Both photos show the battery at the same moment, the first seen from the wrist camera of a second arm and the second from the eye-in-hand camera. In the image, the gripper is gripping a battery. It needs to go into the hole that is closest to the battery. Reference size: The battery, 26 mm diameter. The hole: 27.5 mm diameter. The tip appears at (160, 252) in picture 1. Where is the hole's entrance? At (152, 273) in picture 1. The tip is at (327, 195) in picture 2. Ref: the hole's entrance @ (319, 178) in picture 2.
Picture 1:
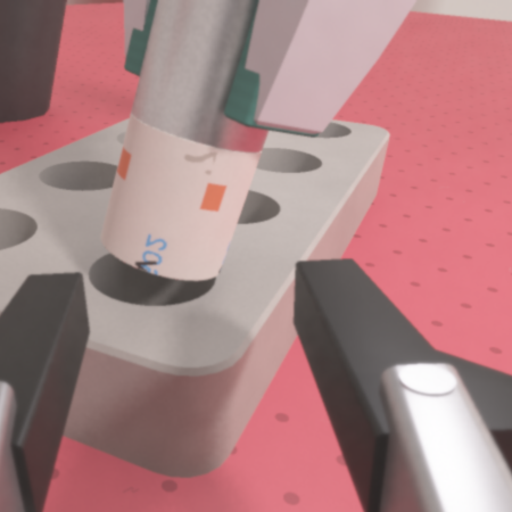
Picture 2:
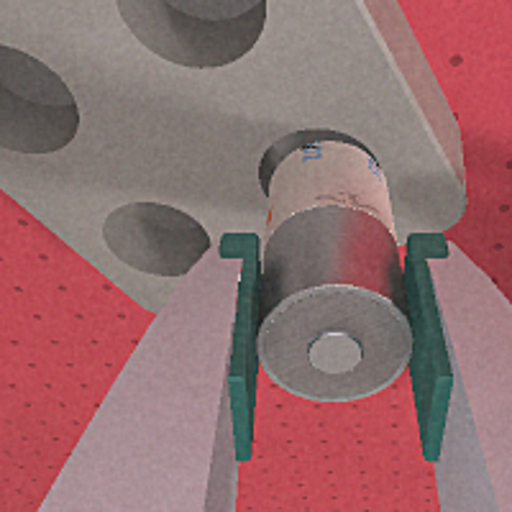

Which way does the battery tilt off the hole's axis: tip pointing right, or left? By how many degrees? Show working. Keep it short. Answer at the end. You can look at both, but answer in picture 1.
Tip at (160, 252)
30 mm back along its center line: (203, 108)
If it were straight, that would be at (166, 105)
The difference has a component of 37.2 px right
At about 5.38 px/mm, that's 37.2 / 5.38 = 6.9 mm
Its tail end leans asin(6.9 / 30) = 13° that way, so its tip points left
Answer: 13° left
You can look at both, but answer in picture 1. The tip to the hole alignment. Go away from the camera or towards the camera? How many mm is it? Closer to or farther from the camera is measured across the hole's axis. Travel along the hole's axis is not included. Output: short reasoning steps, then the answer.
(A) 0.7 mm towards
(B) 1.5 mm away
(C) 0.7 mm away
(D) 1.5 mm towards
Picture 1: tip at (160, 252), hole at (152, 273)
Picture 2: tip at (327, 195), hole at (319, 178)
Let g be the gap along the axis, d the offset away from picture 1's camera, and s the offset to the right in picture 1
s ≈ 1.7 mm
In picture 1 it looks 4.4 mm out along the axis: 0.89 g + 0.46 d = 4.4
In picture 2 it looks 2.2 mm across the axis (right is positive): -0.86 d + 0.52 s = 2.2
Solving: g = 5.7 mm, d = -1.5 mm
Answer: B
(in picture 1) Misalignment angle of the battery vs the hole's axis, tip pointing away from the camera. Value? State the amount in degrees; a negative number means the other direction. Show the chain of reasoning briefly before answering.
If it were straight, the battery would be seen about 64° from end-on
It's seen about 69° from end-on
Its tail end leans 69 - 64 = 5° away from the camera, so its tip points towards the camera
Answer: -5
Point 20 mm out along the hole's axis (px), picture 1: (155, 184)
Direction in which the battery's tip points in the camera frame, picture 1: [-0.25, 0.86, 0.44]
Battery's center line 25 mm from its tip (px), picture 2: (330, 261)
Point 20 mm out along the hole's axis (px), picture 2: (313, 243)
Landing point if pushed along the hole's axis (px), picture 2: (329, 176)
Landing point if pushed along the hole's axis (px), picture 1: (159, 277)
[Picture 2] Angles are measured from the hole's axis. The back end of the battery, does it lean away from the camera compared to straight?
No
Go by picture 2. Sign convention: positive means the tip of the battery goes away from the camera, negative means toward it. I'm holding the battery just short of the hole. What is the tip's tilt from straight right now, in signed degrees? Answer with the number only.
14
